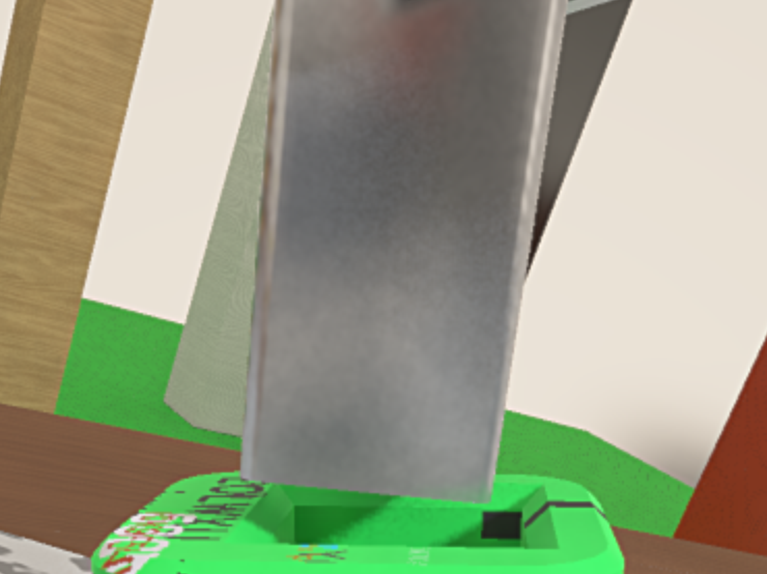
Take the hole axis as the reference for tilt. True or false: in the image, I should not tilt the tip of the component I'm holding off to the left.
True
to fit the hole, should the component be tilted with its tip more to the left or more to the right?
right
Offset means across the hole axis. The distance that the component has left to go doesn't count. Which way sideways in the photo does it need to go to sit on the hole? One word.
right
